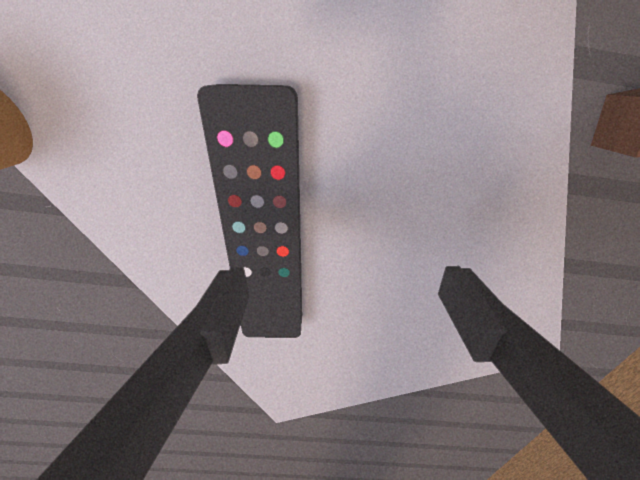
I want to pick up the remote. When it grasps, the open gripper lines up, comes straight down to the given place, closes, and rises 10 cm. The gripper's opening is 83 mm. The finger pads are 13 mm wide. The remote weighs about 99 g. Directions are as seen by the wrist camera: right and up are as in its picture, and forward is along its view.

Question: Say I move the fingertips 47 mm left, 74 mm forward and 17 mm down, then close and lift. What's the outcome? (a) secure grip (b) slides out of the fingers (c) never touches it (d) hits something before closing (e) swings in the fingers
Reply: a

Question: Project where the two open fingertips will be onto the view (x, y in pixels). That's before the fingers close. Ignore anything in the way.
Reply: [208, 290] and [326, 289]

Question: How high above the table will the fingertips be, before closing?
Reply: 8 mm

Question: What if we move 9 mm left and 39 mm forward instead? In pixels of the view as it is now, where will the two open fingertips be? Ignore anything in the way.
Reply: [249, 271] and [394, 270]

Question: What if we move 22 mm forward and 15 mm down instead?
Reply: [258, 305] and [421, 303]

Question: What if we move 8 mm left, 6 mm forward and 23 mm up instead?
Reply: [233, 228] and [417, 227]

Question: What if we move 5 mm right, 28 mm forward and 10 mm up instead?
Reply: [270, 255] and [426, 254]
